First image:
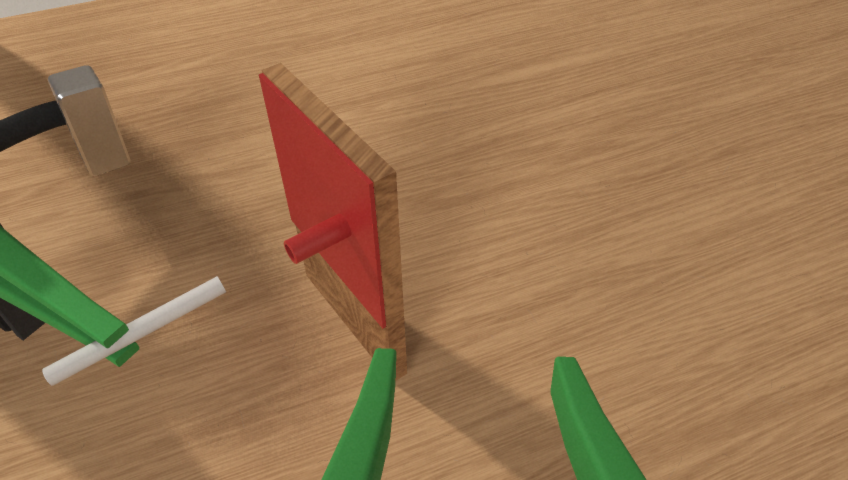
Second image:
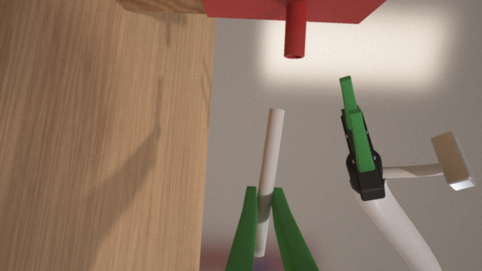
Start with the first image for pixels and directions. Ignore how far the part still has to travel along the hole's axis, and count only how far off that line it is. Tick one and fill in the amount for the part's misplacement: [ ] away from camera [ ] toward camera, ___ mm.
Away from camera, 11.9 mm

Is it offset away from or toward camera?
Away

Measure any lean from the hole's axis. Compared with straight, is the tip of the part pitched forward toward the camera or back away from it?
The tip is pitched forward toward the camera.
